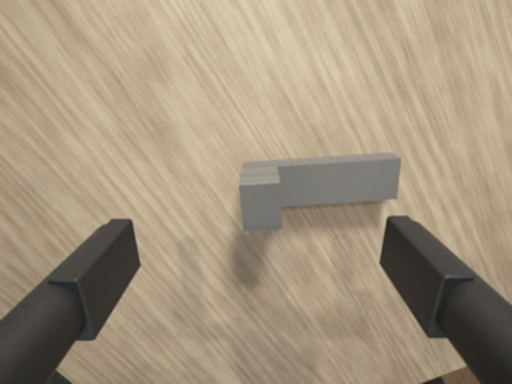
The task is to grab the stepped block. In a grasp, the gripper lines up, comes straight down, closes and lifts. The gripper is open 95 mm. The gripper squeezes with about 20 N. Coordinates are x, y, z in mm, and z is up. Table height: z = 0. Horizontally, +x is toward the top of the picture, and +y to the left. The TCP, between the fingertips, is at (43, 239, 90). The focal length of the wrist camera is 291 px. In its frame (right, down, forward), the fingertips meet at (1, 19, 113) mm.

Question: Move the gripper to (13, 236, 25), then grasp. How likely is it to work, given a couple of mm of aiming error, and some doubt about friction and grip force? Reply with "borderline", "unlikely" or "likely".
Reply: borderline

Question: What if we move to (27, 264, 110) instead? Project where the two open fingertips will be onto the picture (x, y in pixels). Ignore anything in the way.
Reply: (51, 314) and (325, 312)

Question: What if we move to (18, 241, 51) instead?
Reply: (167, 245) and (341, 243)

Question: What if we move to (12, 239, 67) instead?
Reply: (163, 273) and (354, 272)

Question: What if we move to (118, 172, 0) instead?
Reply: (292, 49) and (456, 46)
